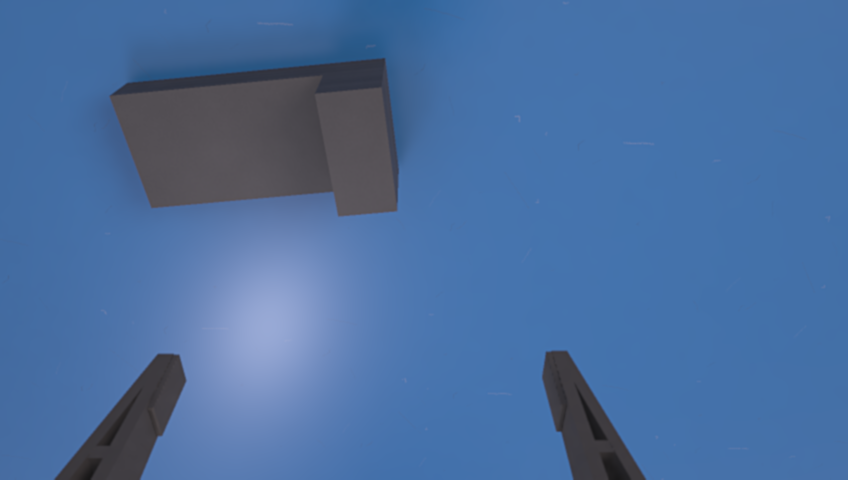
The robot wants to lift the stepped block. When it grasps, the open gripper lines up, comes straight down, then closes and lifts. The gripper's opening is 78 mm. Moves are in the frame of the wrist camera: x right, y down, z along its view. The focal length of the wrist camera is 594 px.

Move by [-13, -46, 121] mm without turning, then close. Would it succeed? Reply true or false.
true

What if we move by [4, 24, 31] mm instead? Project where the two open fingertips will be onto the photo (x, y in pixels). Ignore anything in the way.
[244, 431] and [535, 428]

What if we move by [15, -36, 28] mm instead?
[282, 205] and [577, 205]

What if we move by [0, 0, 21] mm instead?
[216, 349] and [527, 347]

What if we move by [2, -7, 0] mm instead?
[191, 332] and [551, 330]

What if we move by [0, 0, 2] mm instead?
[186, 365] and [542, 362]

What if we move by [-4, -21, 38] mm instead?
[225, 262] and [503, 261]

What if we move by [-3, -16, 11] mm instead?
[188, 289] and [520, 287]

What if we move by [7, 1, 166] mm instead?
[332, 298] and [489, 297]
